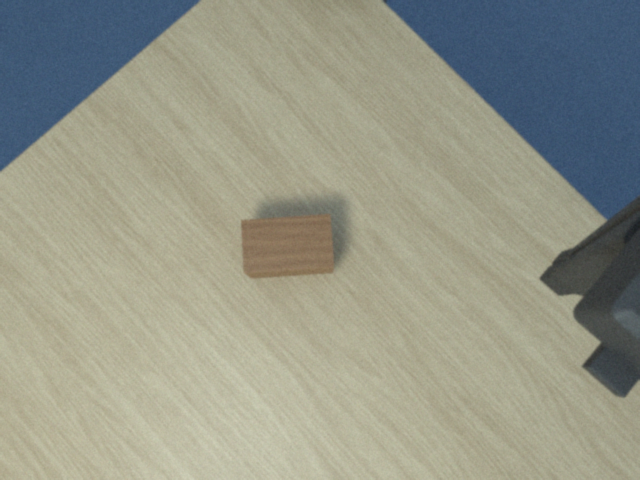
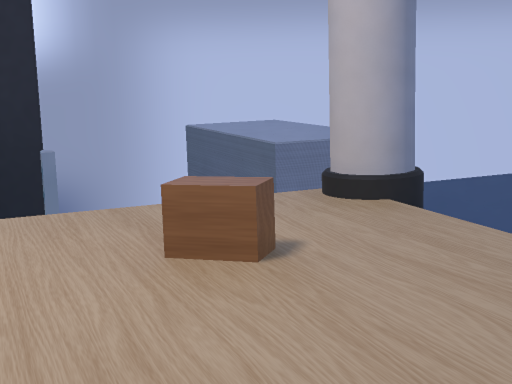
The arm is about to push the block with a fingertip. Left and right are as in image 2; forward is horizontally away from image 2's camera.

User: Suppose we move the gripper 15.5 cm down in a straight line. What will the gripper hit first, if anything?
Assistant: Nothing
